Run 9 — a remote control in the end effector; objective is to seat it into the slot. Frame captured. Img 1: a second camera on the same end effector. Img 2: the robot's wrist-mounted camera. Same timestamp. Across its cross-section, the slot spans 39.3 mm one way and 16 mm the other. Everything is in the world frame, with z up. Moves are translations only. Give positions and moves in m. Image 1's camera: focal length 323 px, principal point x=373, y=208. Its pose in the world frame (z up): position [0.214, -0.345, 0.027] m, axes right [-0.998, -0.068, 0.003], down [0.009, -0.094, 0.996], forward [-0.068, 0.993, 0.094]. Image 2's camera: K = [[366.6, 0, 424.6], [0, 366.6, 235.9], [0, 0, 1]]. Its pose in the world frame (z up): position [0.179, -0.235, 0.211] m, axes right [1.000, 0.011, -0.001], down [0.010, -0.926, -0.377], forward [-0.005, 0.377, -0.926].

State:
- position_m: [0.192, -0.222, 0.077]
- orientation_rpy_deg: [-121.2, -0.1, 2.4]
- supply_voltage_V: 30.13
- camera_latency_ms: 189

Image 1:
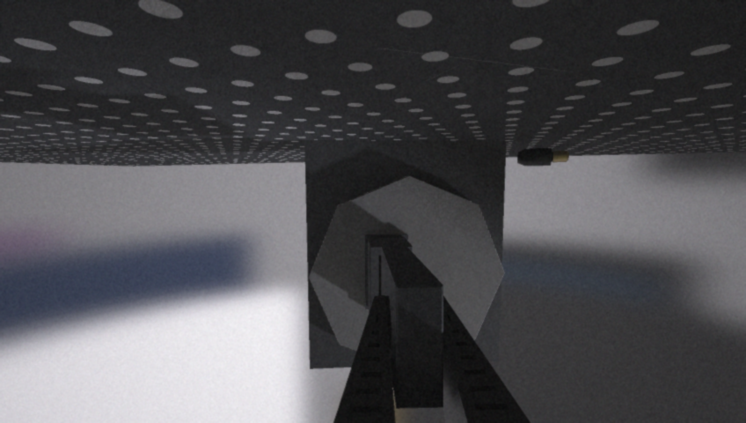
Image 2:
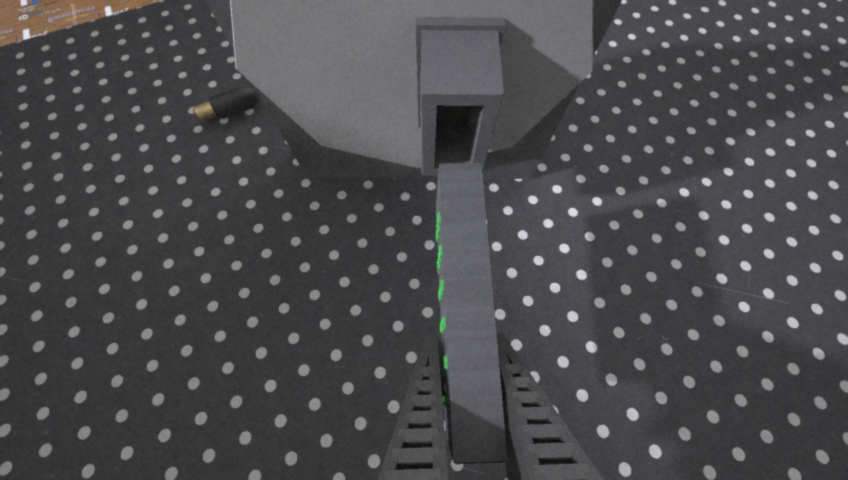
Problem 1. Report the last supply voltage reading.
30.13 V
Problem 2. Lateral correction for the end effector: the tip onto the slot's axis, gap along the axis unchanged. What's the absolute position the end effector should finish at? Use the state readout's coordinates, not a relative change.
[0.192, -0.222, 0.086]
